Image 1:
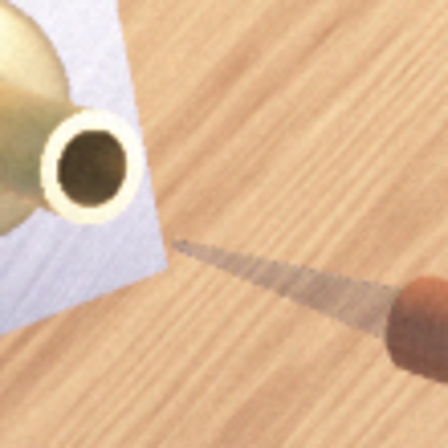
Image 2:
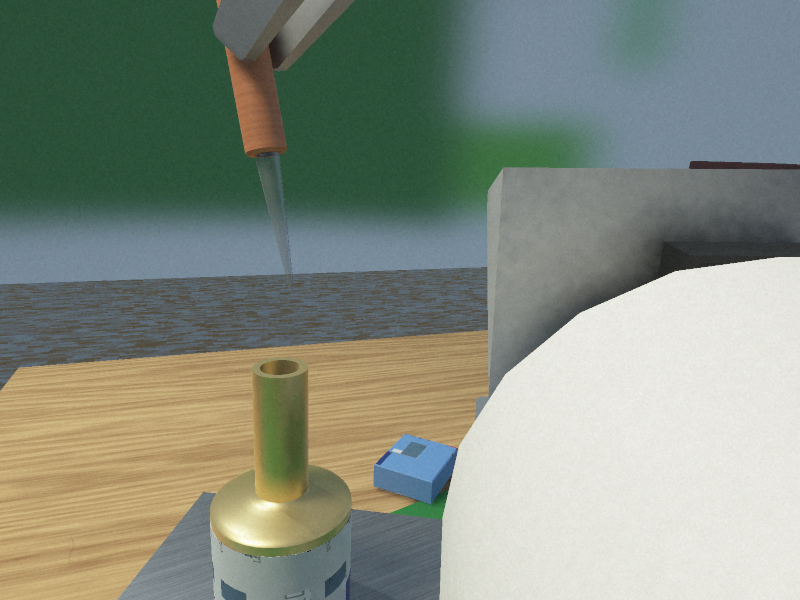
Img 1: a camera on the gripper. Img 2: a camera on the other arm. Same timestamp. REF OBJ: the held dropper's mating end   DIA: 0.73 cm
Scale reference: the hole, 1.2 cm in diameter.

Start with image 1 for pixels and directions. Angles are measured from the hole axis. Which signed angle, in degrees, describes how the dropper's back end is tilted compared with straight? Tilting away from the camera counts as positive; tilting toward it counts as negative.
+14°
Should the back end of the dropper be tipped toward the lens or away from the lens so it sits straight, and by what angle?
Toward the lens, 14°
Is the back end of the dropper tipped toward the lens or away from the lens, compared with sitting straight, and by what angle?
Away from the lens, 14°
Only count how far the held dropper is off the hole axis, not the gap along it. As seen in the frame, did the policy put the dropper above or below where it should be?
Below
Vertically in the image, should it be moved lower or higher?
Higher
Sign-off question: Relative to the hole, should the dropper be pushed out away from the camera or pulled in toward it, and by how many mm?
In toward the camera, 2 mm
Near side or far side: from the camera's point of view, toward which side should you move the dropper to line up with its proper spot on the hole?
Near side
